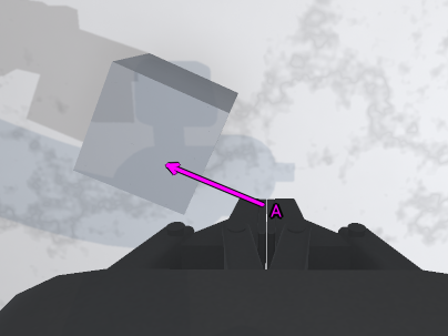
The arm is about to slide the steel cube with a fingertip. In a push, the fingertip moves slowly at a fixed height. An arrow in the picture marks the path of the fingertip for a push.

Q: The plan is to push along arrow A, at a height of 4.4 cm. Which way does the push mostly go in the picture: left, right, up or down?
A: left

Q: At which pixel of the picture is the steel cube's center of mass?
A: (165, 127)

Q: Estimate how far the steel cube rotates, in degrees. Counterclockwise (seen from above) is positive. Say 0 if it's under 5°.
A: -33
